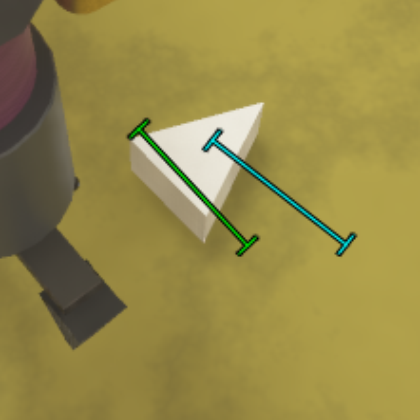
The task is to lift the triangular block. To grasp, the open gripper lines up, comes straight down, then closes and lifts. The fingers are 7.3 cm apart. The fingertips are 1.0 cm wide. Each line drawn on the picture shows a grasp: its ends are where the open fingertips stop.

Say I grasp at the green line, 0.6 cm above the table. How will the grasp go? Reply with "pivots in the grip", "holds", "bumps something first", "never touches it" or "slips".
holds
